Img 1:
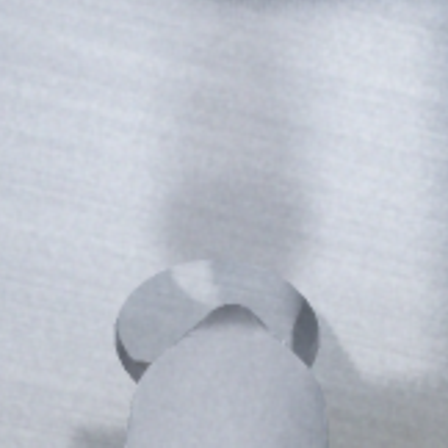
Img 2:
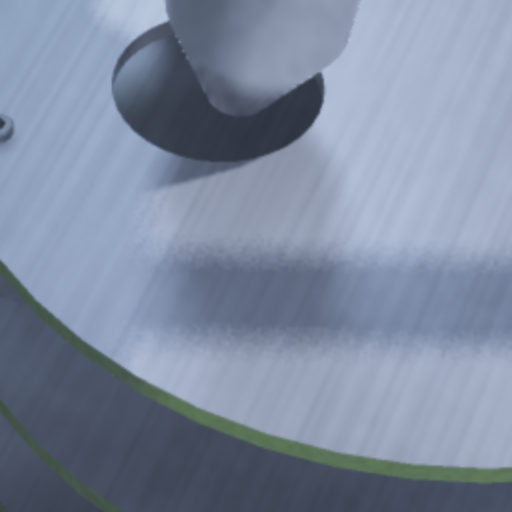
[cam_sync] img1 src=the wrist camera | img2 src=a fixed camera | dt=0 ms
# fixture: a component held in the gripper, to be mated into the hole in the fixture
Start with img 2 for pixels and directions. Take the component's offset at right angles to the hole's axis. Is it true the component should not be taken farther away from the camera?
No
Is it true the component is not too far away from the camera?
Yes
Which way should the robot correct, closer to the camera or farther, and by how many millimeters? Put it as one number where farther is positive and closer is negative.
+2.2 mm
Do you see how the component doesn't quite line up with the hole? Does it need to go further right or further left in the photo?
It needs to go further left.
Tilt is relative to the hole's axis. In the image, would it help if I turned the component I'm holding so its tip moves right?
Yes
